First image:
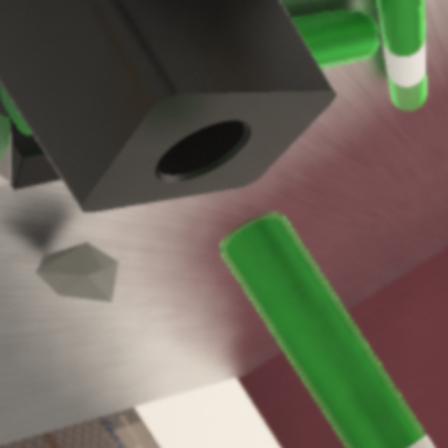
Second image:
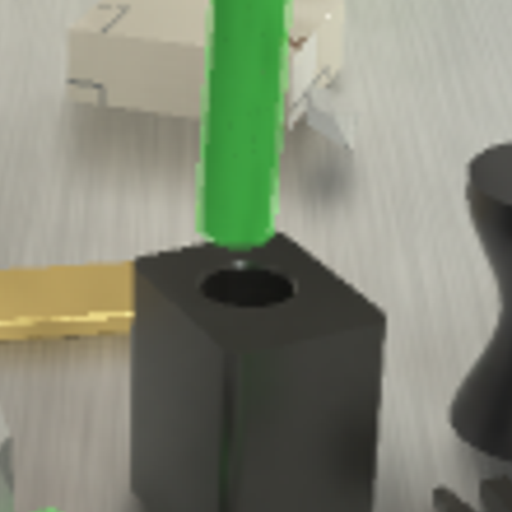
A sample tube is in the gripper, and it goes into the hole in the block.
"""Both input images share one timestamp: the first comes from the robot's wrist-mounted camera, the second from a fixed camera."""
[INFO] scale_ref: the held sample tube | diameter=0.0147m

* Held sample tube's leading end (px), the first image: (250, 231)
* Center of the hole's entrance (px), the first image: (204, 152)
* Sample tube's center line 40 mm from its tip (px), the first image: (358, 398)
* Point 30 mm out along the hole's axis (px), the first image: (290, 290)
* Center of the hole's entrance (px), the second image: (247, 283)
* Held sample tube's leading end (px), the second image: (234, 234)
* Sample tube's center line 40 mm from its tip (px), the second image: (248, 28)
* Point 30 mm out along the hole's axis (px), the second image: (252, 139)
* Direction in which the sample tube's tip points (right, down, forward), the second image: [-0.03, 0.92, 0.40]
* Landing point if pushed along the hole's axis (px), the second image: (232, 303)
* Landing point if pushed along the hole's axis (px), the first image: (211, 168)
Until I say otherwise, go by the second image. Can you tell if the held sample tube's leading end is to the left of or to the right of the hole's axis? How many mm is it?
Left, 2.7 mm
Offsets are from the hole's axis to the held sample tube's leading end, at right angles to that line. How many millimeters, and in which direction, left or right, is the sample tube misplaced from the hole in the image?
2.7 mm, left
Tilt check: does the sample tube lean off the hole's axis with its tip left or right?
Left
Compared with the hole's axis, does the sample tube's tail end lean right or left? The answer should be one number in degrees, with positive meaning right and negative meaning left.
2
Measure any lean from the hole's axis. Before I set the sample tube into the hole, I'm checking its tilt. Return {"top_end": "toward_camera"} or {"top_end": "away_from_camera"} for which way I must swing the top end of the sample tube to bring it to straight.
{"top_end": "toward_camera"}
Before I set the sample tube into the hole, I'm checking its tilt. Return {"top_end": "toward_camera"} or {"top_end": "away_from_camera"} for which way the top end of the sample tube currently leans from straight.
{"top_end": "away_from_camera"}
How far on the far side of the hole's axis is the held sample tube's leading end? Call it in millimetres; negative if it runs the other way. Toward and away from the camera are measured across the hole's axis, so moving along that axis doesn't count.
-8.4
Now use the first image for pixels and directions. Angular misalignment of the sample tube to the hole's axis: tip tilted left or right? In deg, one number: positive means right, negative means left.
-1
